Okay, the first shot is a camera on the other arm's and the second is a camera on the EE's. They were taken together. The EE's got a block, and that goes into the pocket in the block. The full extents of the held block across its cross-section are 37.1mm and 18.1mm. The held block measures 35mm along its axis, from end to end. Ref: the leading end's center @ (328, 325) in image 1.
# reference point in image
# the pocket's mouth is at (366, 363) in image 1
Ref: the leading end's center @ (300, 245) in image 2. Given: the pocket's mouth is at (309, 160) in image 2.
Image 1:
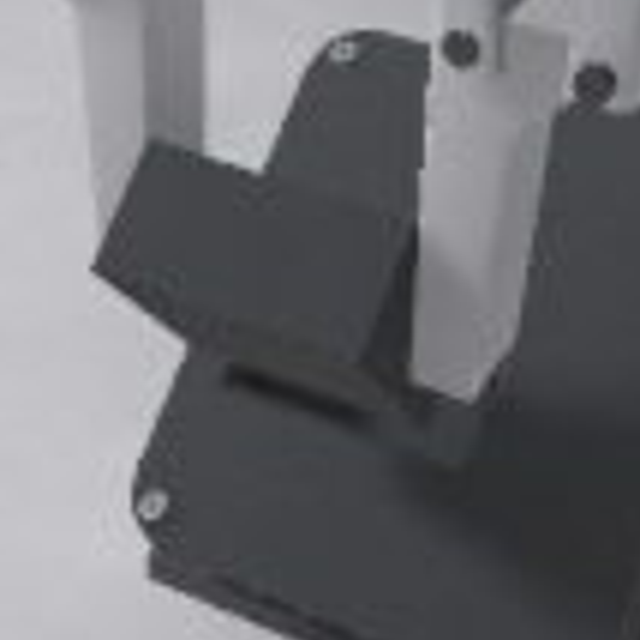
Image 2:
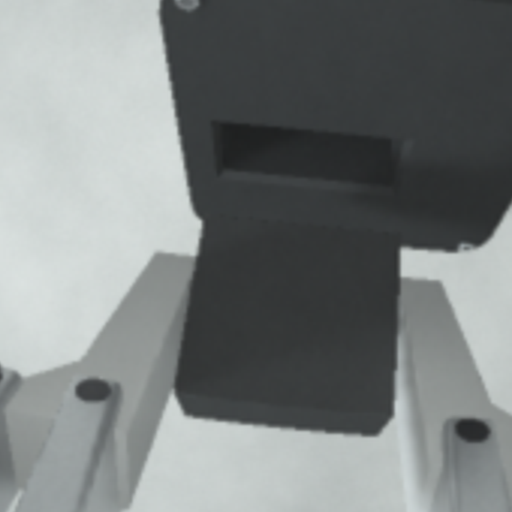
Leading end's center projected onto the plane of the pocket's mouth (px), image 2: (309, 160)
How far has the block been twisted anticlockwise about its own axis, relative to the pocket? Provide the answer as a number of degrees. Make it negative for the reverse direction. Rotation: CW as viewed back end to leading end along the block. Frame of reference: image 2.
0
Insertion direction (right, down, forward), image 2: [0.11, -0.84, 0.53]
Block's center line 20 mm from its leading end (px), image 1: (285, 282)
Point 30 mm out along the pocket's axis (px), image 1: (308, 305)
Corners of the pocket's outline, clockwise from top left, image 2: (218, 125), (405, 144), (391, 192), (223, 175)
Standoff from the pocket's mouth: 2.0 cm
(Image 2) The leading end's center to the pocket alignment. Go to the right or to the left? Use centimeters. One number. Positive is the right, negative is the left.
0.0
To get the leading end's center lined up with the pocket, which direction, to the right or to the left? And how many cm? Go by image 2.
0.0 cm
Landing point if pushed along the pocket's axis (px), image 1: (366, 362)
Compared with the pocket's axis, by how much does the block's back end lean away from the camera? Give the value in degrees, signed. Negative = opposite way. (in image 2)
0
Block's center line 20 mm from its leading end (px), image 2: (290, 341)
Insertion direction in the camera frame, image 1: [0.27, 0.35, 0.90]
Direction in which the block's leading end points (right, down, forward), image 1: [0.27, 0.35, 0.90]
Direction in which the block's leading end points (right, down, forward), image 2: [0.11, -0.84, 0.53]
